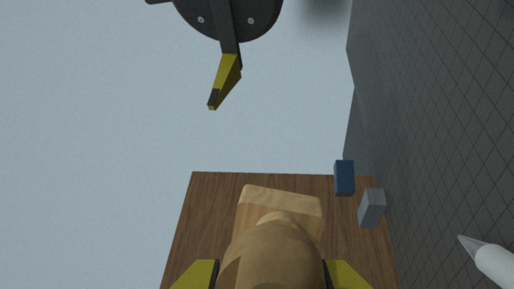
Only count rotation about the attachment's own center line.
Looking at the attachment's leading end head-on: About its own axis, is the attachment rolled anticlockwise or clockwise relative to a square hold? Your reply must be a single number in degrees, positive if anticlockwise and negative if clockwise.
10
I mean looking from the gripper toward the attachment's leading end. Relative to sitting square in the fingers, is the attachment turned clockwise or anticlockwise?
clockwise
